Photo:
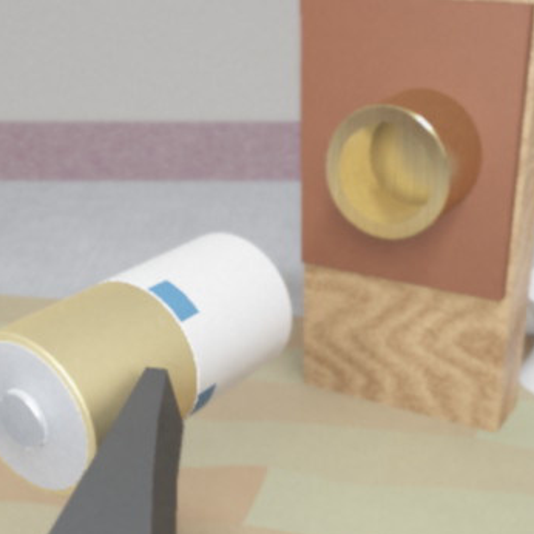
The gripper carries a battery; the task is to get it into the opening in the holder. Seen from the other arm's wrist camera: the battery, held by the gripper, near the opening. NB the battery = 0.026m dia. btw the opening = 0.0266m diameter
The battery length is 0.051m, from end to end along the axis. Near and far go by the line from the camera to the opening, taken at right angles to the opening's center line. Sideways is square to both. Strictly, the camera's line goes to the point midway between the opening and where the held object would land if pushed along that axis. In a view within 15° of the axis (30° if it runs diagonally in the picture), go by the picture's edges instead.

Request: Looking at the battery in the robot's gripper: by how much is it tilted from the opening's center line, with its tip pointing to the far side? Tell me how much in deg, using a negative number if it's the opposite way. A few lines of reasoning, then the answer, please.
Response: Tip at (233, 301)
50 mm back along its center line: (26, 417)
If it were straight, that would be at (41, 424)
The difference has a component of 9.2 px to the far side
At about 4.27 px/mm, that's 9.2 / 4.27 = 2.2 mm
Its back end leans asin(2.2 / 50) = 3° that way, so its tip points to the near side
So: -3
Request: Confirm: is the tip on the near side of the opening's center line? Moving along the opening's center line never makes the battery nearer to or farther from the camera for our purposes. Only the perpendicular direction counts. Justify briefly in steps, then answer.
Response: Tip at (233, 301), opening at (385, 174)
Gap along the axis ≈ 86.8 mm
Pushed straight in, it lands at (418, 183)
Its miss has a component of 24.6 px to the near side
Scale that way ≈ 3.52 px/mm
Offset = 24.6 / 3.52 = 7.0 mm
So: Yes
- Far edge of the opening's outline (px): (347, 197)
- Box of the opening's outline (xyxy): [339, 122, 433, 224]
